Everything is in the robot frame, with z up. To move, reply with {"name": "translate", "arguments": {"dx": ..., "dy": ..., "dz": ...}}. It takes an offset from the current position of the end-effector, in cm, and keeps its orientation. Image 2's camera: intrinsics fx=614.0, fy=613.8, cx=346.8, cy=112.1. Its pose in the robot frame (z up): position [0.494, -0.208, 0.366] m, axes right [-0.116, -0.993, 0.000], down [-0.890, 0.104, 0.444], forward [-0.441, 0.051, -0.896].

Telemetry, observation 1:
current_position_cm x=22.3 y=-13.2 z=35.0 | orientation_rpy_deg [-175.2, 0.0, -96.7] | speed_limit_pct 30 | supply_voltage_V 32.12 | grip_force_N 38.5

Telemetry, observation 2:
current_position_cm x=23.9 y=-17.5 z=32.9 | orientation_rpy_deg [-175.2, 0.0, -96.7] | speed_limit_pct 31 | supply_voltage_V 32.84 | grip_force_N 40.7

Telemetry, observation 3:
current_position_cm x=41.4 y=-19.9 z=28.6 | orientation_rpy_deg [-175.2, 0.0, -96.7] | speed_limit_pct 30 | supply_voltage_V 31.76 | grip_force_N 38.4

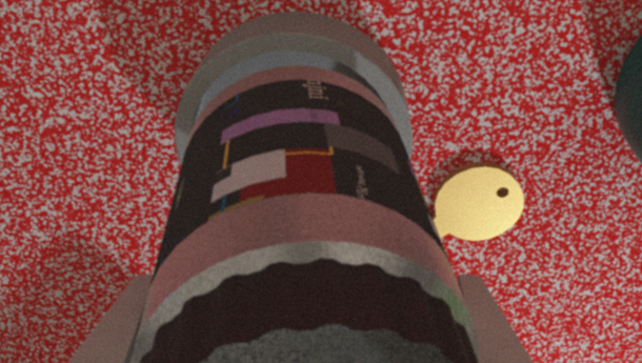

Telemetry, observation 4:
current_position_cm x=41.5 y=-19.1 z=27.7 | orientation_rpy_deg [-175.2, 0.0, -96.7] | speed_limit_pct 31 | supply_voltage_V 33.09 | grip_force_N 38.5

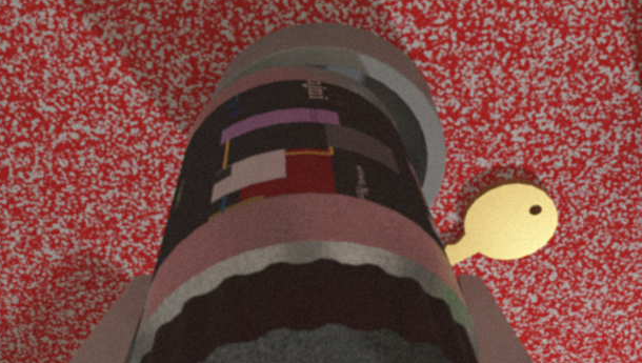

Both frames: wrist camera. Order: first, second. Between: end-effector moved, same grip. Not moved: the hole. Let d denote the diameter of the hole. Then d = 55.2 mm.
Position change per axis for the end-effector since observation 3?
x=0.1 y=0.8 z=-0.9
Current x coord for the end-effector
41.5 cm
